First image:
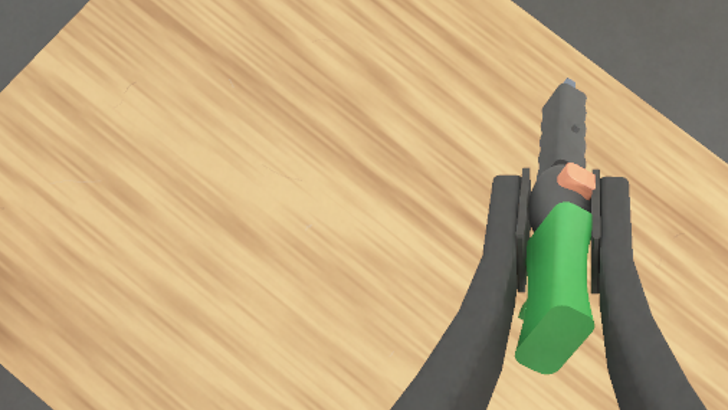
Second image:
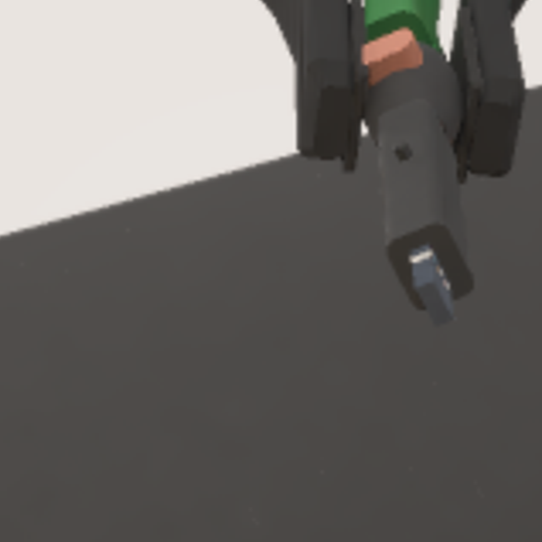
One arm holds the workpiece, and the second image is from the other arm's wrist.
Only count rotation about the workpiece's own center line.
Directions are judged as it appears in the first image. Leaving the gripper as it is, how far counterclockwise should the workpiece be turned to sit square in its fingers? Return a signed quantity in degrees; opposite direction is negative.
+32

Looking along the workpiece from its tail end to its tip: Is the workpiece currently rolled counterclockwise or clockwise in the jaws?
Clockwise
